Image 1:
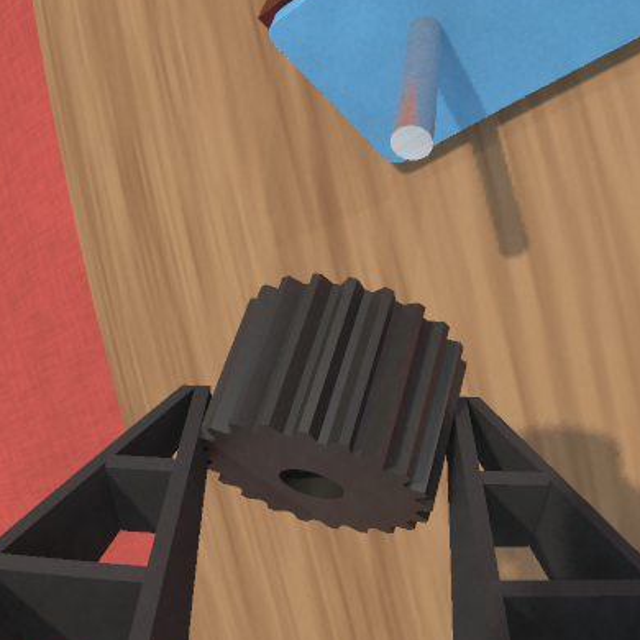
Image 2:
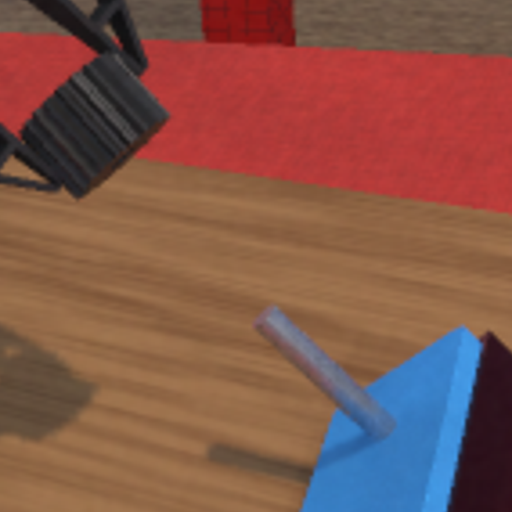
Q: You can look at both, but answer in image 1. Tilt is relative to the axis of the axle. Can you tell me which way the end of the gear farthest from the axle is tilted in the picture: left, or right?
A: Left
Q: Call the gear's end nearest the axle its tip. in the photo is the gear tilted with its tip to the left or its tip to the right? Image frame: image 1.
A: right
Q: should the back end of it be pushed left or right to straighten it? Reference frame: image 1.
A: right
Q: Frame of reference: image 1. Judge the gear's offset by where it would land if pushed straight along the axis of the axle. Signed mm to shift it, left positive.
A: -3.4 mm
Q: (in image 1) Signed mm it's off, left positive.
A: 3.4 mm
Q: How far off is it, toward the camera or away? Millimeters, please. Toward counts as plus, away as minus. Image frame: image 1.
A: +3.4 mm
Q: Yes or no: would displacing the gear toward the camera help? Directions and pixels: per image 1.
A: No
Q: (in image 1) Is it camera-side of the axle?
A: Yes.
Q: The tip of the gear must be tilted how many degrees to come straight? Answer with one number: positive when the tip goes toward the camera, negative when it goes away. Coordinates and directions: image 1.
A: -9.6°
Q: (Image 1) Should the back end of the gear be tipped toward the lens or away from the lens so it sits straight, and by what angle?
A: Toward the lens, 9.6°
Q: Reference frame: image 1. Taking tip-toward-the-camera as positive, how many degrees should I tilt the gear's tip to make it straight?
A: -9.6 degrees
